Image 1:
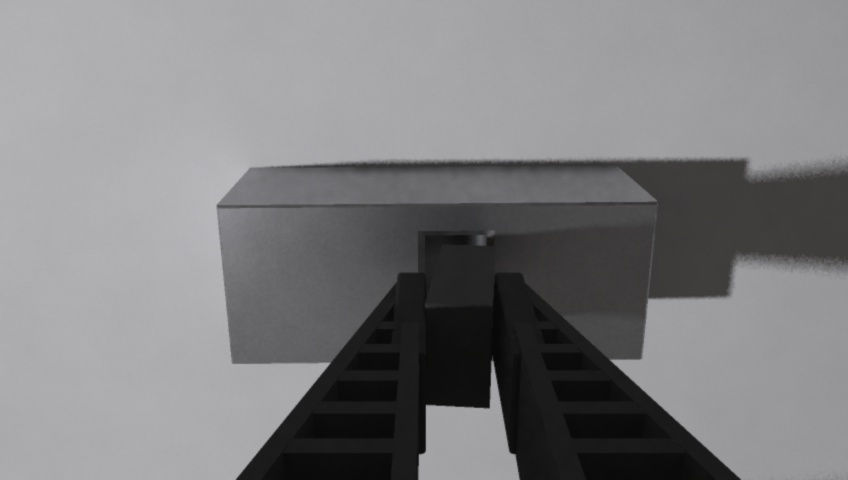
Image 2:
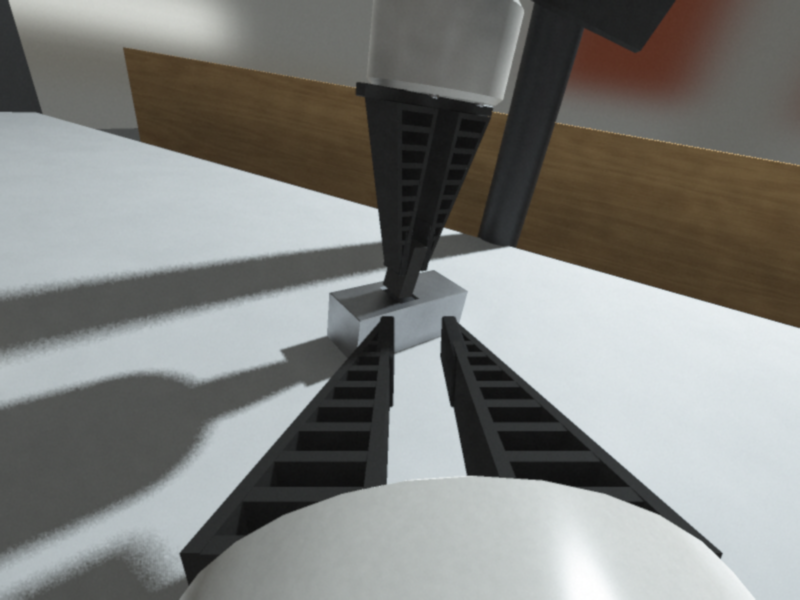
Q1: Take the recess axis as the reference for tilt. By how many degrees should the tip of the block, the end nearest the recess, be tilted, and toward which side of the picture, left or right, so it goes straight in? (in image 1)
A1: 6° to the left

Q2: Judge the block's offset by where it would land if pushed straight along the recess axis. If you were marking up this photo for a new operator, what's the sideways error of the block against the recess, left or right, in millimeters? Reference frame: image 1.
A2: Right, 2.6 mm

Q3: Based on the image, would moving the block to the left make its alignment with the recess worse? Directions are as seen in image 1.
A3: No

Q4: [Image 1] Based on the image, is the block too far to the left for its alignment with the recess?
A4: No

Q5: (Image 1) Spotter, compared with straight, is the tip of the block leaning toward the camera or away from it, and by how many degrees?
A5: Away from the camera, 4°

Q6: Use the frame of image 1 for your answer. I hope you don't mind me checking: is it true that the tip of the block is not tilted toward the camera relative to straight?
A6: Yes

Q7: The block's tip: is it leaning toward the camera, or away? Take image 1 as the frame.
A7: away
